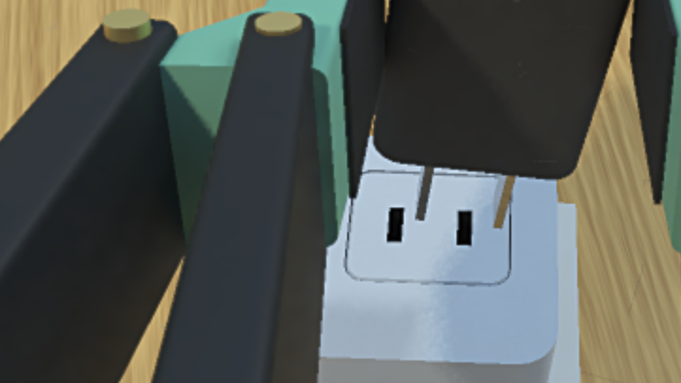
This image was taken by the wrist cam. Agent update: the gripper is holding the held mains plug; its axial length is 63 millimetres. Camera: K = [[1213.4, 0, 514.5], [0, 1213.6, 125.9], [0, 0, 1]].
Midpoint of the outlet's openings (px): (430, 226)
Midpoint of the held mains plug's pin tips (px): (458, 210)
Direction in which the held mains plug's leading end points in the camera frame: [-0.17, 0.66, 0.73]
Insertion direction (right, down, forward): [-0.06, 0.60, 0.80]
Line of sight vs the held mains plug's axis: 39 deg
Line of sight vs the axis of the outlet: 32 deg
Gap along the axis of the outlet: 22.5 mm
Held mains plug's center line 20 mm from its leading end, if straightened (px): (462, 138)
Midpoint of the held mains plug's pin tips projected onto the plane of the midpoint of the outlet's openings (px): (455, 278)

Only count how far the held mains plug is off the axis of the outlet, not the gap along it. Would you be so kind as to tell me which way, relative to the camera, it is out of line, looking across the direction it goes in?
Toward the camera

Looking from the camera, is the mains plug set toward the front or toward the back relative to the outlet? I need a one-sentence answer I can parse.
It is set toward the front.

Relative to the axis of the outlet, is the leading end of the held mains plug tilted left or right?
Left

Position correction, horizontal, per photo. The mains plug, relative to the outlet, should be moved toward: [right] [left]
Left

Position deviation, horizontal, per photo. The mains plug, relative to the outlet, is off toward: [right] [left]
Right
